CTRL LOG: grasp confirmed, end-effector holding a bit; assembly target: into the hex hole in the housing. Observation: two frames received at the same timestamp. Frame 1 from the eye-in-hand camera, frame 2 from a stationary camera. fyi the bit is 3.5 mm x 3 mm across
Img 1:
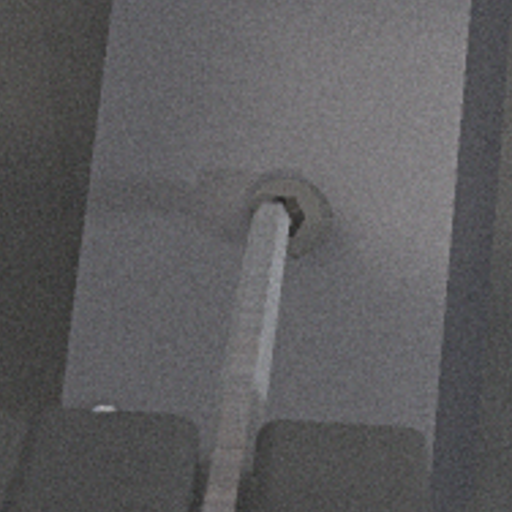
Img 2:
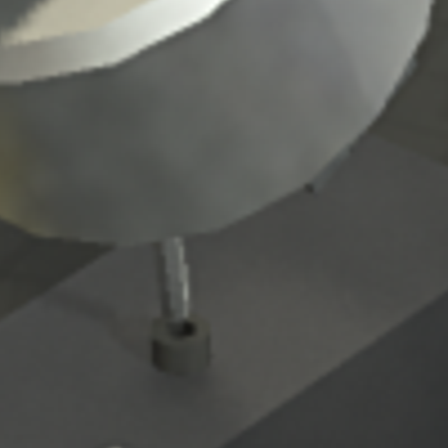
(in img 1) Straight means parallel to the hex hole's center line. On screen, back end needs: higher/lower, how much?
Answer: Higher, 20°

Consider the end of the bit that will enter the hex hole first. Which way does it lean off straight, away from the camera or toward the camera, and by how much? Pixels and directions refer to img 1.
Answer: Away from the camera, 16°

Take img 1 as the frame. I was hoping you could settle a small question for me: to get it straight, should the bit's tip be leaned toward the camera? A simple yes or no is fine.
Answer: Yes
